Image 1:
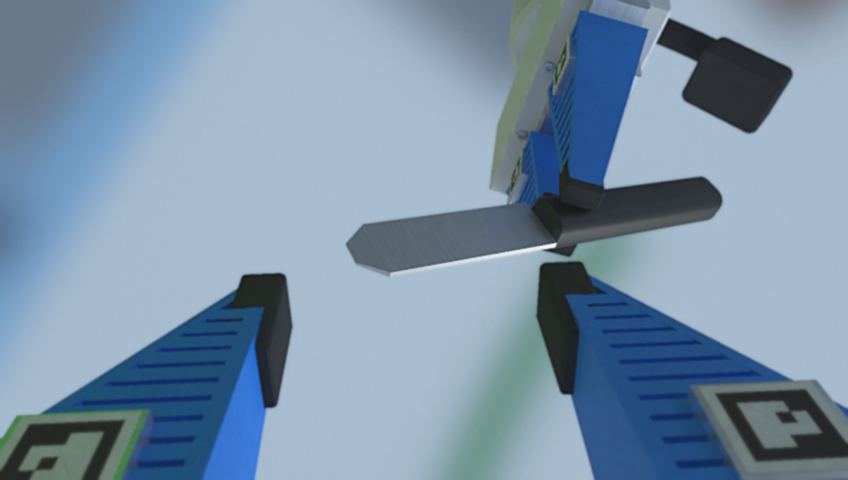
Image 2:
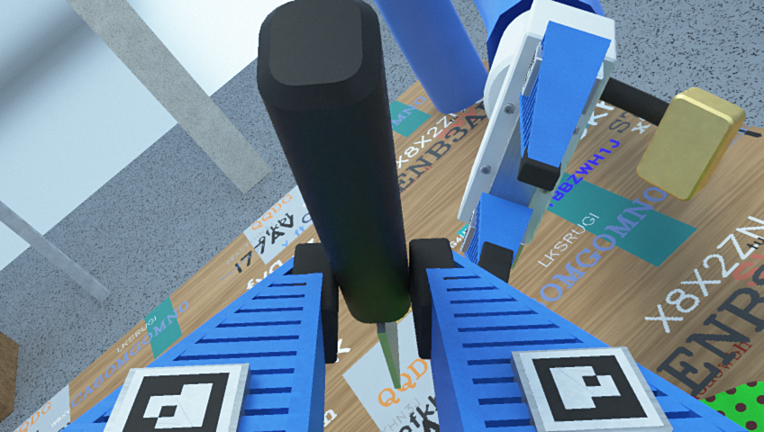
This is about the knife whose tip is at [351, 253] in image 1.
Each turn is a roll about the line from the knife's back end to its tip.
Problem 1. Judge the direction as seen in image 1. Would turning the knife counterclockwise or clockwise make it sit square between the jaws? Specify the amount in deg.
0.1 degrees clockwise

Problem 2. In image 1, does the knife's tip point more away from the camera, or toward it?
Toward

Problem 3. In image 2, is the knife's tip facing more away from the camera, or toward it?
Away
